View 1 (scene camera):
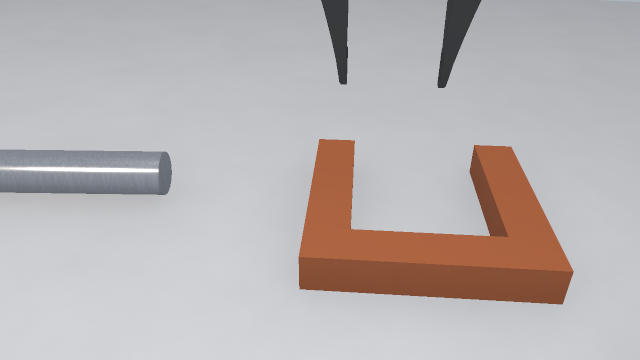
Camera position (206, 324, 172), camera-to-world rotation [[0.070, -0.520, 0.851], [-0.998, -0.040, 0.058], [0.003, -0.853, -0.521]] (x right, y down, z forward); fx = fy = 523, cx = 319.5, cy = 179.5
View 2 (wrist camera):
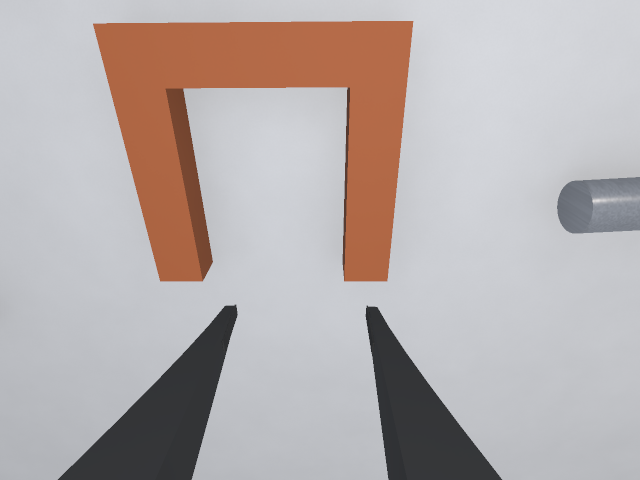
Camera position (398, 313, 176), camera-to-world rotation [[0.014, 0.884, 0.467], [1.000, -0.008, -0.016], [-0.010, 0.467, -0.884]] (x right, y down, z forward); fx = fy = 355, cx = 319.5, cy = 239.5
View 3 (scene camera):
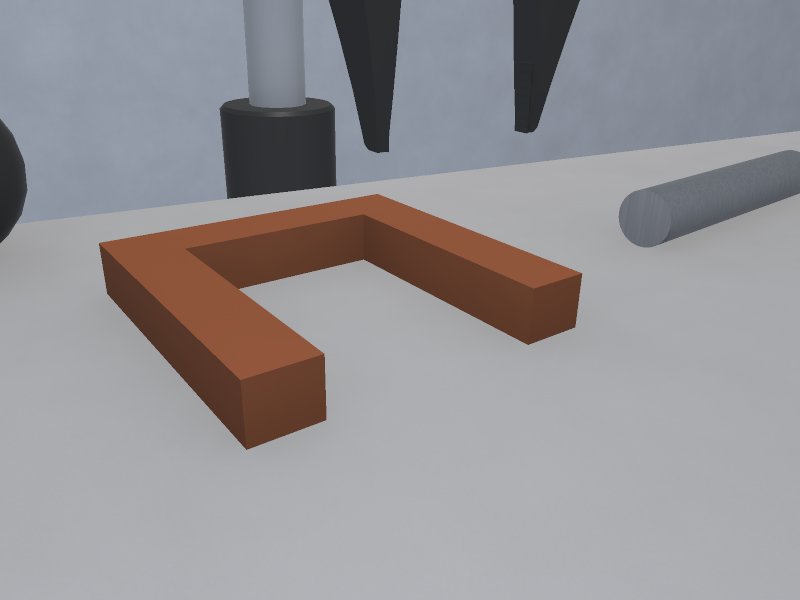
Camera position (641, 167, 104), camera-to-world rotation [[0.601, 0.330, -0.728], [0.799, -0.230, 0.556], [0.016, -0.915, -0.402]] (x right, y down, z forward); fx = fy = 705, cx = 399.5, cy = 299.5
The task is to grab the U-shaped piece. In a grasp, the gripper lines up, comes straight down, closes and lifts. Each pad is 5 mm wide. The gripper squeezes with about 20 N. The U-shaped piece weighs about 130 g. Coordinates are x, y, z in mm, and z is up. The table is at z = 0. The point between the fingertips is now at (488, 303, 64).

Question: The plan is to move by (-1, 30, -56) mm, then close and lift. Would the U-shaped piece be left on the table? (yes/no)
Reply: no
